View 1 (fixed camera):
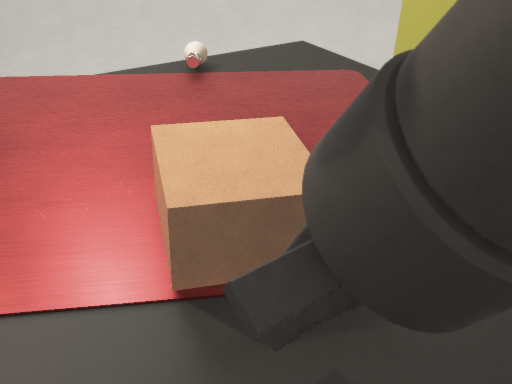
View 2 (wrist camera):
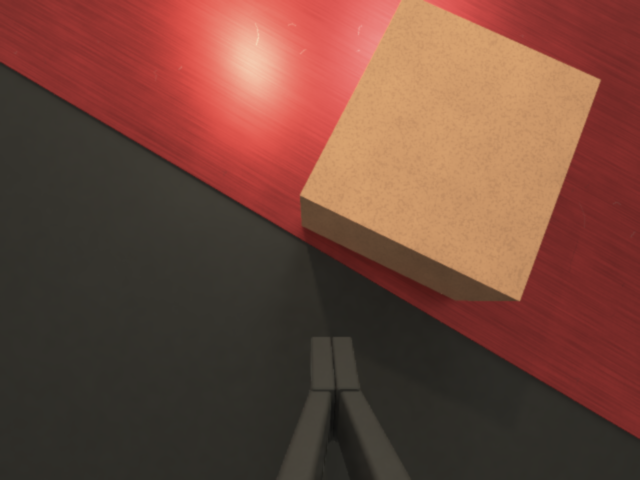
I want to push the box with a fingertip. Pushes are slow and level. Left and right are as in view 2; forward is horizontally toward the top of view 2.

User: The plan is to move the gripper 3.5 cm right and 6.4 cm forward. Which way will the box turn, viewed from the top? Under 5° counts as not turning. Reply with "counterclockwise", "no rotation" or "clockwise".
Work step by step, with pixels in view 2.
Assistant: The push goes from [330, 362] to [406, 212].
In view 2, it goes mostly up.
The center of mass is at [433, 161]. Projected to the push's height, it's at [430, 164].
The push's line passes through the center of mass.
Pushing up, through the center of mass, slides it with almost no turn.
Answer: no rotation

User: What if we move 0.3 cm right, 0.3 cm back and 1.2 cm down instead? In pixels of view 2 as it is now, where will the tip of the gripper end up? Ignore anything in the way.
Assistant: [335, 364]

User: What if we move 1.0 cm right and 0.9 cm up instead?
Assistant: [358, 366]

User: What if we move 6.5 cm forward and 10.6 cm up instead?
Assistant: [381, 2]

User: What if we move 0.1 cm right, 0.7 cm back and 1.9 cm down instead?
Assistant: [328, 370]

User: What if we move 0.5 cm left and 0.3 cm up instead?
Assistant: [318, 363]
